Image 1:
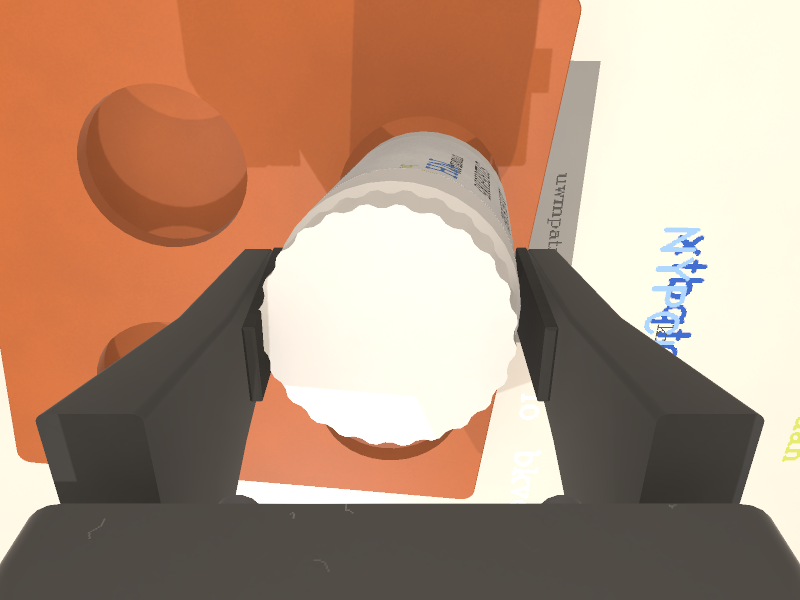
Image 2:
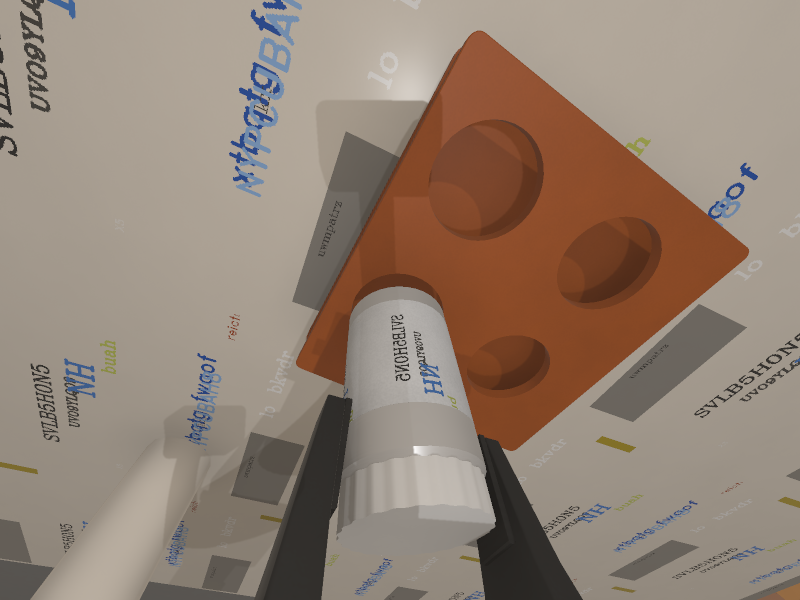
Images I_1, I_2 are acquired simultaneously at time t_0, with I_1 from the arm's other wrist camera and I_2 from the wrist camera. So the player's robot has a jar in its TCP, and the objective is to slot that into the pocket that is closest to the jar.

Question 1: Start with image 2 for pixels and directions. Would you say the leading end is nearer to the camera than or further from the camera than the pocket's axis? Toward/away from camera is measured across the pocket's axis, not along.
Nearer
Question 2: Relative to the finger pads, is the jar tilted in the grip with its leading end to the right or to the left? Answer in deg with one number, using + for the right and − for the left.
-6
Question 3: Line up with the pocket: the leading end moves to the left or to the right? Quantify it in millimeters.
0.4 mm right
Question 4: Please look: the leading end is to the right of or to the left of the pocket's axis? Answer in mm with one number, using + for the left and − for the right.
0.4
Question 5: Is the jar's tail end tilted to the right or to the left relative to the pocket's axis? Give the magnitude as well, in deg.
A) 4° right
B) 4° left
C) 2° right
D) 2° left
A
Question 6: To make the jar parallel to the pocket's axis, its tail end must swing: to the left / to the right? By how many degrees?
4° left
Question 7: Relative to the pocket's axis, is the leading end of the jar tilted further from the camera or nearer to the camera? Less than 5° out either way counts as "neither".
Nearer
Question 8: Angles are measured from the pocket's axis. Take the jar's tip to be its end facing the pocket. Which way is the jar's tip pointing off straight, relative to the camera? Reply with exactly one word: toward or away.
toward
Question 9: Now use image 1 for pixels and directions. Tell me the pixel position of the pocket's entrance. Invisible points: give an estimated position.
[420, 198]
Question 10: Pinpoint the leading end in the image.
[424, 214]
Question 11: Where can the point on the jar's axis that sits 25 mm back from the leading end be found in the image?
[417, 235]
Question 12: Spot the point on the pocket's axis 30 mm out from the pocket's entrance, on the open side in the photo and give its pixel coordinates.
[424, 235]
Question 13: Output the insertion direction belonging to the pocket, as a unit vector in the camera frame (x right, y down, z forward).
[-0.01, -0.46, 0.89]
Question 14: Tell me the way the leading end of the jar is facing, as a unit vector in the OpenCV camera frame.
[0.11, -0.35, 0.93]
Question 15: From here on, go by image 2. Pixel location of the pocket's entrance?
[397, 315]
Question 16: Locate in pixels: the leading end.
[396, 322]
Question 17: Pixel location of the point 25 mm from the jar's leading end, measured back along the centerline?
[400, 358]
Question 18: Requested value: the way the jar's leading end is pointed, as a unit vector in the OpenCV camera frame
[-0.07, -0.62, 0.78]
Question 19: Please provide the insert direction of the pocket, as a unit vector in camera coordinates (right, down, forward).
[-0.01, -0.49, 0.87]
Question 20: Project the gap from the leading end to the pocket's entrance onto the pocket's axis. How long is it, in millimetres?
9.3 mm
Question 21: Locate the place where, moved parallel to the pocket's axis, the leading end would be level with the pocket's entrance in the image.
[396, 312]
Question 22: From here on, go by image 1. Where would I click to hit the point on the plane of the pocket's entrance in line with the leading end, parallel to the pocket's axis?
[423, 203]
